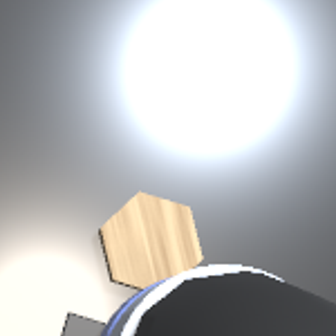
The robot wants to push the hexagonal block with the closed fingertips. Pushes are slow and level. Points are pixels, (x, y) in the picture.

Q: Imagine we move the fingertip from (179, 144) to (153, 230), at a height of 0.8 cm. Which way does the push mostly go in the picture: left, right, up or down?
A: down

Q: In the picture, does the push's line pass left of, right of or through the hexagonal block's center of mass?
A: Through it

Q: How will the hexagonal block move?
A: It slides along with almost no turn.
